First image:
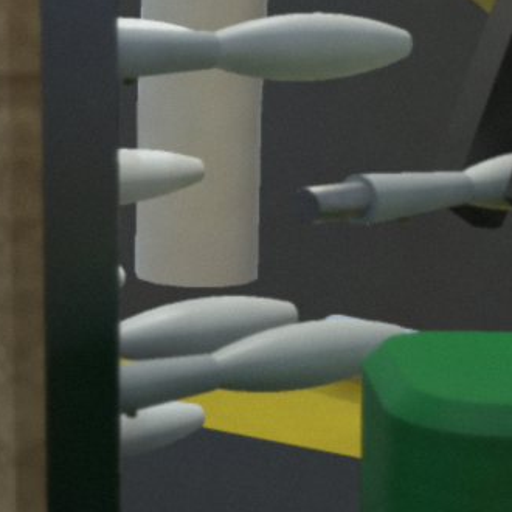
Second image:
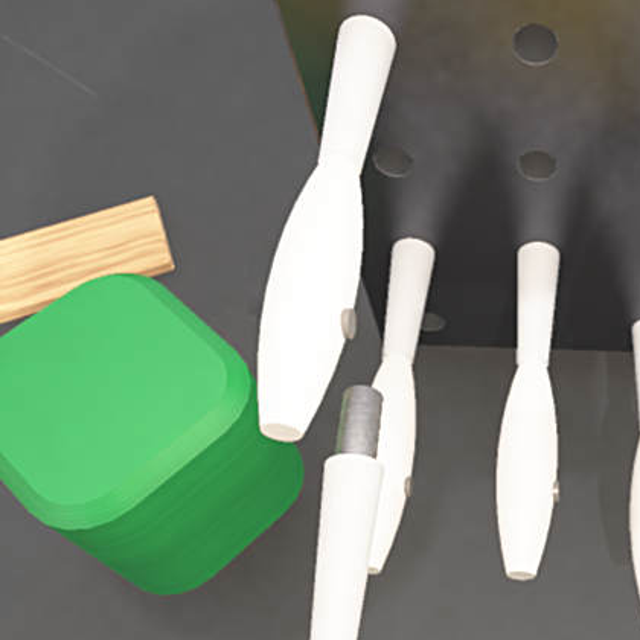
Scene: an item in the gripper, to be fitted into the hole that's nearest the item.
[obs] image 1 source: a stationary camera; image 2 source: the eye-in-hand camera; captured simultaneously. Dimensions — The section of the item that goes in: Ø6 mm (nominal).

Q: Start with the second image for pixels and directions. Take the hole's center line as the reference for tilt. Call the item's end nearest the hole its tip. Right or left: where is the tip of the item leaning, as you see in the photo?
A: left
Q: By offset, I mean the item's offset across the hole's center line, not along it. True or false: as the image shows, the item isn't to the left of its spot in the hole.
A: True
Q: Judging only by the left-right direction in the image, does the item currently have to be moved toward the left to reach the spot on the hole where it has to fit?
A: Yes
